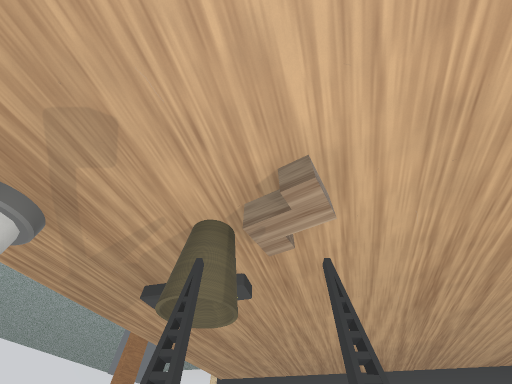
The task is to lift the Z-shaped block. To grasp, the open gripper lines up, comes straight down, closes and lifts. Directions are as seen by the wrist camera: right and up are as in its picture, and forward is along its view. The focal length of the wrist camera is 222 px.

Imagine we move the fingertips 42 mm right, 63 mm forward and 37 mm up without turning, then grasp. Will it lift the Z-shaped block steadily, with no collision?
Yes.
